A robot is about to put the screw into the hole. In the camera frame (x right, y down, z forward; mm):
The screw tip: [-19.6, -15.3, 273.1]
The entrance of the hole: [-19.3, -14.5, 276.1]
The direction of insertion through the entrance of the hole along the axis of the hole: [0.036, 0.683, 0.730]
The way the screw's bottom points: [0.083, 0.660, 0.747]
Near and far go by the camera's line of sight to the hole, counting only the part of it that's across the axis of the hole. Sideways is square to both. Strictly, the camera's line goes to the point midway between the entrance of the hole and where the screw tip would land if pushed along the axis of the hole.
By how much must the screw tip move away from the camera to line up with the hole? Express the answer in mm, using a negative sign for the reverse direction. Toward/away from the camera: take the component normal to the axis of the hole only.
1.4

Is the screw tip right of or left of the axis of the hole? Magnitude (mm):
Left, 0.4 mm

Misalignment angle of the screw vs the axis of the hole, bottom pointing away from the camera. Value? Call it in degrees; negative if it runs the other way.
1

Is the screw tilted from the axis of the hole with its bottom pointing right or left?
Right
